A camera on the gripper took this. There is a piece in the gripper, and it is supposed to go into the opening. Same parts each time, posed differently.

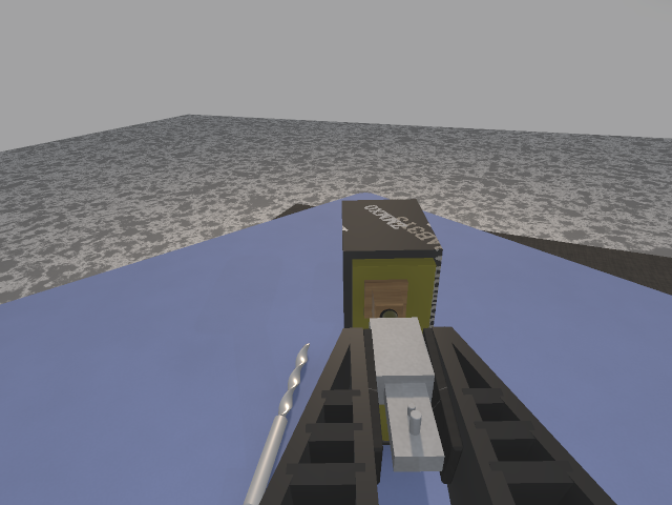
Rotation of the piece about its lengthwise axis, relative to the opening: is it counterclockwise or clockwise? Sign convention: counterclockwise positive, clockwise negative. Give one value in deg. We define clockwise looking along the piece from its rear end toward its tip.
0

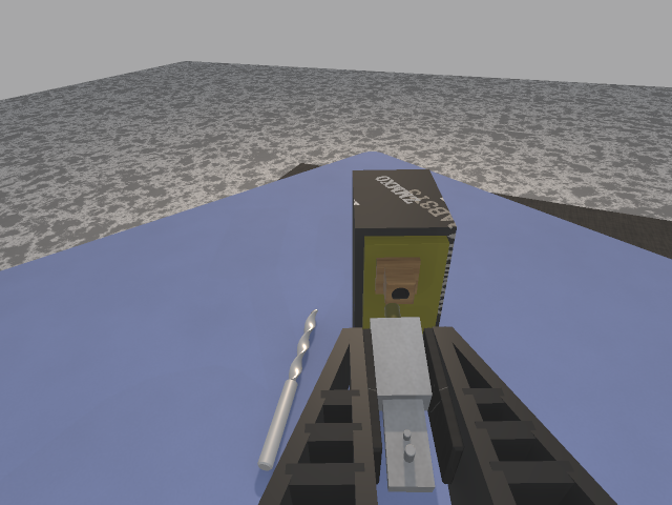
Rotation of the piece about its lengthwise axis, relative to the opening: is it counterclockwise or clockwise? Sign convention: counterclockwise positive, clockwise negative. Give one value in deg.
2

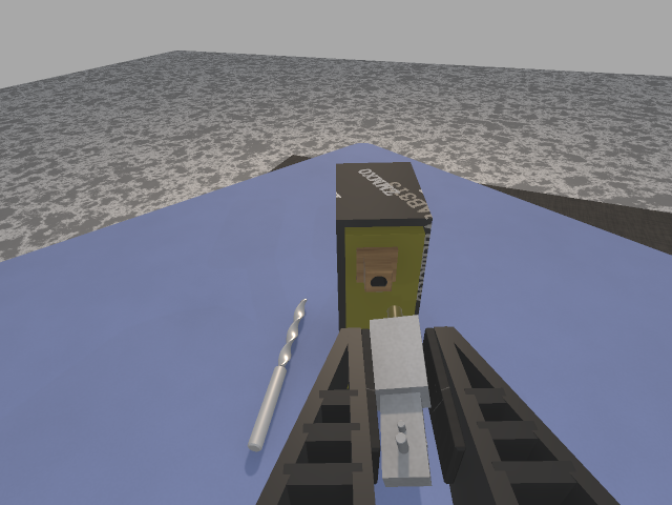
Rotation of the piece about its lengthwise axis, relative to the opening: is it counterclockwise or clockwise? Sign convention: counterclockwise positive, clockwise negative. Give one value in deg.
12

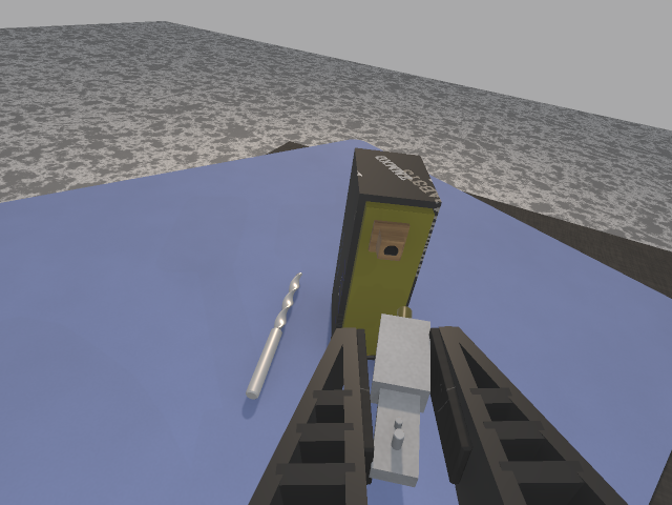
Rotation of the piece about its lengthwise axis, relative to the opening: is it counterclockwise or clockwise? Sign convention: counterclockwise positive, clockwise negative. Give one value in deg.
5

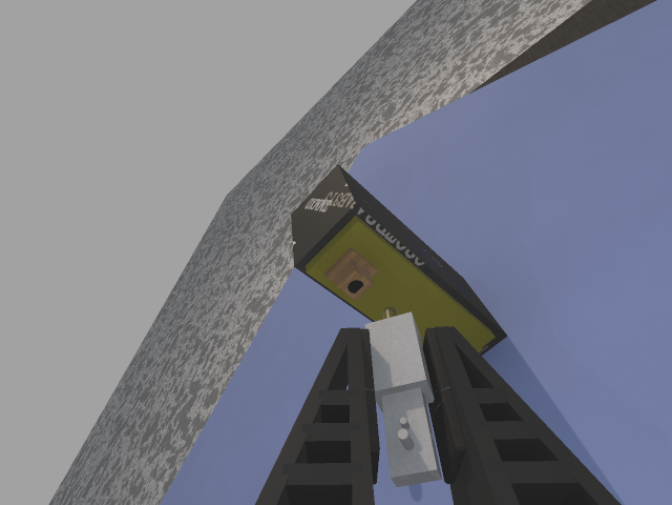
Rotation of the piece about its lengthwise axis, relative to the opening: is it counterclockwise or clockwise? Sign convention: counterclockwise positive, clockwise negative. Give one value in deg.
-25

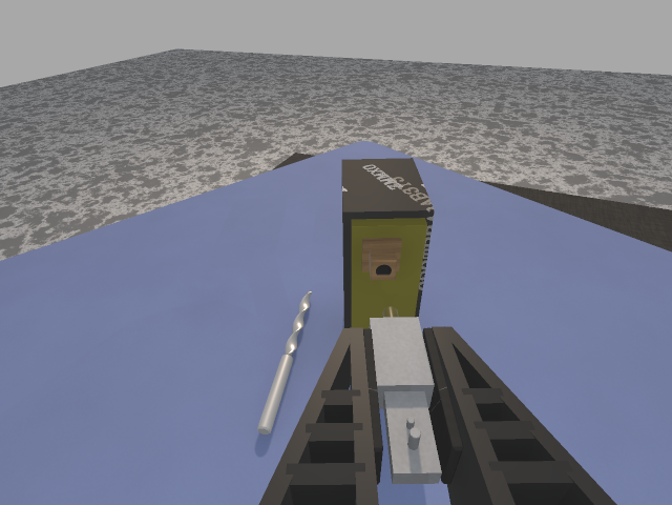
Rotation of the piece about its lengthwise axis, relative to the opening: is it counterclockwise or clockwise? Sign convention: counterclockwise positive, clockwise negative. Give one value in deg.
0
